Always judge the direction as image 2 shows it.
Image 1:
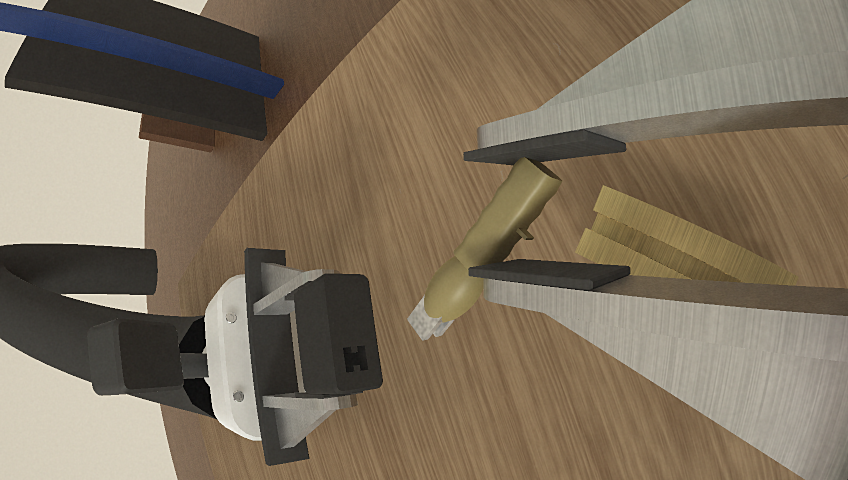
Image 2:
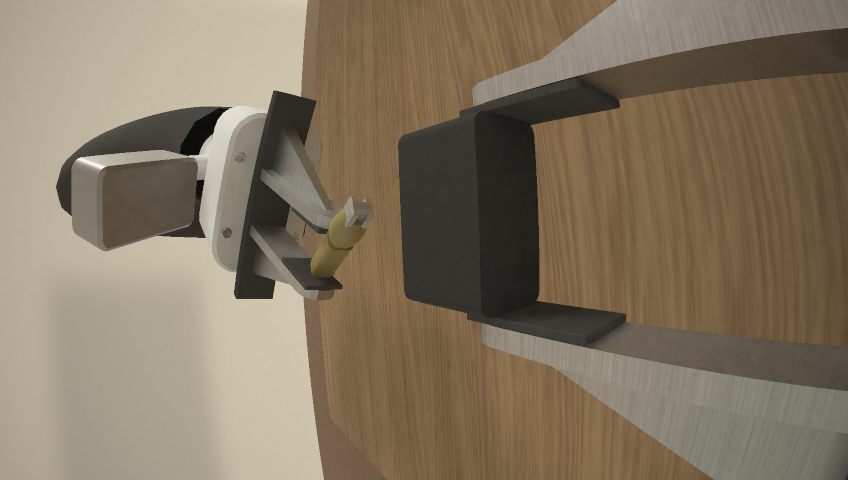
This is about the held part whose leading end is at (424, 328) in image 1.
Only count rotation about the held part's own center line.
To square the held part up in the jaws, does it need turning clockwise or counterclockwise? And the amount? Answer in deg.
7° clockwise
